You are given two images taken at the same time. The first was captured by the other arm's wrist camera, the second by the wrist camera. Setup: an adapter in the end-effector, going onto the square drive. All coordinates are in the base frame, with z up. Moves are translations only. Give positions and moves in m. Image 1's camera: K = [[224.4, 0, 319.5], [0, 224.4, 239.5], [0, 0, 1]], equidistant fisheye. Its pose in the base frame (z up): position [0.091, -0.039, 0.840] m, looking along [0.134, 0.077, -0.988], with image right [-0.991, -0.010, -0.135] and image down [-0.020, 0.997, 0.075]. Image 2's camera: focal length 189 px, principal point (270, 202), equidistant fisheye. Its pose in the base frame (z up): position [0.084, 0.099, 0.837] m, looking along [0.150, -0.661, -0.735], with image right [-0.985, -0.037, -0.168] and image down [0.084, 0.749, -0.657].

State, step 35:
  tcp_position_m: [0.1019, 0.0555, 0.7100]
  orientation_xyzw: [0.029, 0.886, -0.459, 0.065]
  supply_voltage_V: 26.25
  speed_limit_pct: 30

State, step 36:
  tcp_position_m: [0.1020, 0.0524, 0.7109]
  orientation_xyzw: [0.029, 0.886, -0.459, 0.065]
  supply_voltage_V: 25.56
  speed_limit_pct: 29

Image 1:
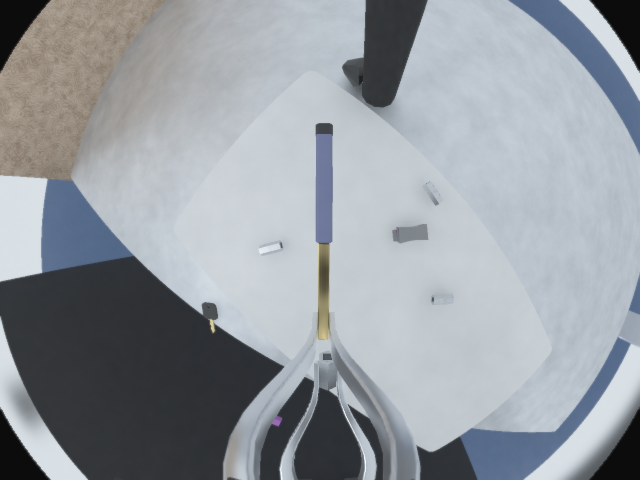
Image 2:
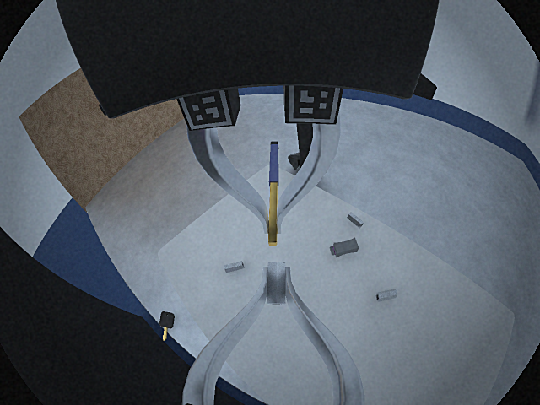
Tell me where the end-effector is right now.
[0.1020, 0.0524, 0.7109]
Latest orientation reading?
[0.029, 0.886, -0.459, 0.065]
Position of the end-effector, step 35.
[0.1019, 0.0555, 0.7100]
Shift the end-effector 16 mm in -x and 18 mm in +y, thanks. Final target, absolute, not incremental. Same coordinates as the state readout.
[0.0860, 0.0704, 0.7109]
